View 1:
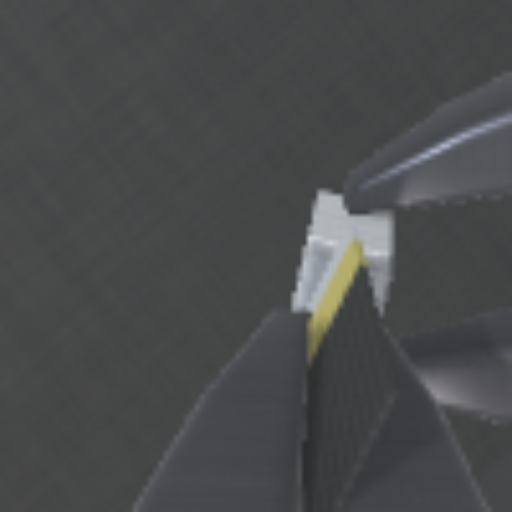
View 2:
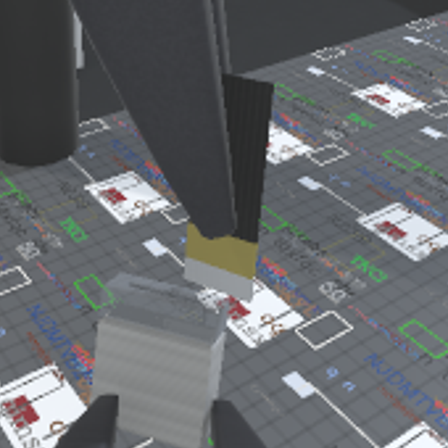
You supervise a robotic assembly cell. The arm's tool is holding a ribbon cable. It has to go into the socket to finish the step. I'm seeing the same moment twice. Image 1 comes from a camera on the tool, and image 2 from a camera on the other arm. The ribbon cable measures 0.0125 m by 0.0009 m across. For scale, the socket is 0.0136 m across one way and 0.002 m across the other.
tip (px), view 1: (322, 287)
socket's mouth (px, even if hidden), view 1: (325, 370)
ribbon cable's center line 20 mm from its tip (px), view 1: (338, 378)
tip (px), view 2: (217, 289)
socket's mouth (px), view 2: (166, 292)
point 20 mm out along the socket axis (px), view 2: (181, 174)
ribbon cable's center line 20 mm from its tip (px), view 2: (227, 173)
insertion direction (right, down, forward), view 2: [-0.12, 0.98, 0.14]
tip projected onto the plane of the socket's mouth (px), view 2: (215, 300)
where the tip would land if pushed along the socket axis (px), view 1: (323, 281)

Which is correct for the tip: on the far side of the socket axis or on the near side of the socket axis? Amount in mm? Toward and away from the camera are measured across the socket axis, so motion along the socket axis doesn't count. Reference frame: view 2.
near side, 0.2 mm

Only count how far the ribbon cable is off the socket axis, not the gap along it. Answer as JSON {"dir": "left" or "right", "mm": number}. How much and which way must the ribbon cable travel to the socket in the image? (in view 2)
{"dir": "left", "mm": 8.1}

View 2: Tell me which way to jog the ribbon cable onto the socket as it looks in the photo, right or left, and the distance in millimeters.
Left, 8.1 millimeters

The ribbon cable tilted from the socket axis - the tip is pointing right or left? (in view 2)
right

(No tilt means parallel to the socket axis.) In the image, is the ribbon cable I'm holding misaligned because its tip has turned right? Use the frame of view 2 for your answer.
Yes

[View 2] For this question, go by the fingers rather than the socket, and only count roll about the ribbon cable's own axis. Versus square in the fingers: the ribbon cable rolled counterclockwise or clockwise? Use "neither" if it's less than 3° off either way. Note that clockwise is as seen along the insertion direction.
clockwise

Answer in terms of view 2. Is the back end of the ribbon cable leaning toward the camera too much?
Yes

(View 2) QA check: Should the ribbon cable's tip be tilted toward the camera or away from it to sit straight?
The tip should be tilted 6.1° toward the camera.

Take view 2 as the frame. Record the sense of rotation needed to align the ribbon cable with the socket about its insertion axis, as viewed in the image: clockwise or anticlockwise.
anticlockwise
